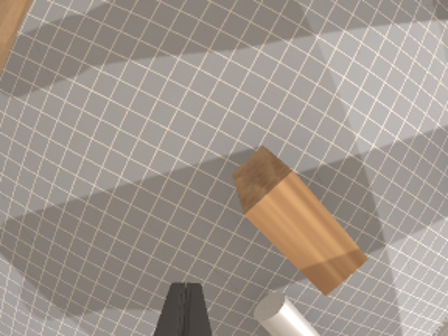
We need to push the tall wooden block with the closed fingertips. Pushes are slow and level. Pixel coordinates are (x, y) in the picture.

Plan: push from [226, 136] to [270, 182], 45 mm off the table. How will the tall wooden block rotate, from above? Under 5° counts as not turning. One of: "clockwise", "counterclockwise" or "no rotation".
no rotation
